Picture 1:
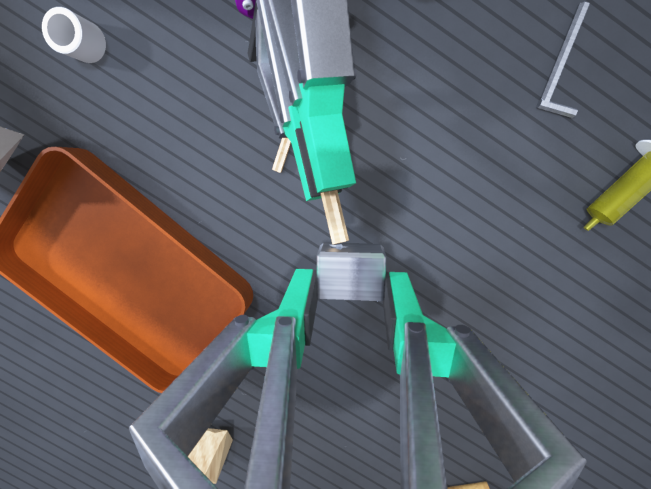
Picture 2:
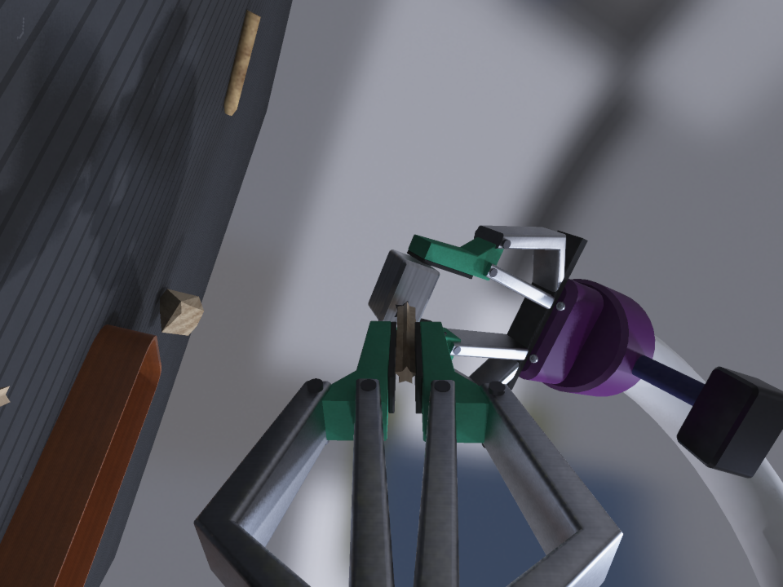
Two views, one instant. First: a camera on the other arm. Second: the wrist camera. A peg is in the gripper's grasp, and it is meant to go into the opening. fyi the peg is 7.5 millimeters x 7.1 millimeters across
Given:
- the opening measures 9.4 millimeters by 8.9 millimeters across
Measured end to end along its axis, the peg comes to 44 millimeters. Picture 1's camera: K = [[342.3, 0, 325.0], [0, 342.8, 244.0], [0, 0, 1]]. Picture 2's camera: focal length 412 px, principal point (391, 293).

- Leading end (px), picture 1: (340, 242)
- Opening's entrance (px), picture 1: (337, 246)
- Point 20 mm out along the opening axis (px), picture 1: (338, 201)
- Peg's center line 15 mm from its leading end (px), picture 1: (333, 209)
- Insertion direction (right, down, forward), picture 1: [-0.01, 0.96, 0.26]
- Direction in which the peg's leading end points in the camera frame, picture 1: [0.23, 0.97, 0.00]
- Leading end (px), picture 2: (406, 309)
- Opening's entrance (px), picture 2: (403, 310)
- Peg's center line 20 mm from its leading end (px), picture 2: (406, 335)
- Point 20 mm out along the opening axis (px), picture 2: (419, 329)
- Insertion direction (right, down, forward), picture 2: [-0.29, -0.32, 0.90]
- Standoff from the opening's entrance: 2.1 mm
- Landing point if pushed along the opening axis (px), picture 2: (404, 307)
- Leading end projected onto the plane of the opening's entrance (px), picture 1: (340, 246)

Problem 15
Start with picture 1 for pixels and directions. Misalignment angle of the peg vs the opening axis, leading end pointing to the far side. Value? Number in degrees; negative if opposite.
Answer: -15

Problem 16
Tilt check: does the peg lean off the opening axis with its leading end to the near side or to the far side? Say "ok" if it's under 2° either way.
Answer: Near side

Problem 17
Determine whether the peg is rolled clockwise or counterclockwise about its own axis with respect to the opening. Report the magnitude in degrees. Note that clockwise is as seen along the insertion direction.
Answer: 22° counterclockwise

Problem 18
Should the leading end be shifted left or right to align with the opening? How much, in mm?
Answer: 1.4 mm left

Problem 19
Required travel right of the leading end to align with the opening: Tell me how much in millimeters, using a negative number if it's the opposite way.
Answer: -1.4

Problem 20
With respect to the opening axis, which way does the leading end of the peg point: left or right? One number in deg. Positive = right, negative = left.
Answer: 14

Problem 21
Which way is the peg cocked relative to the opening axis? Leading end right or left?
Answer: Right
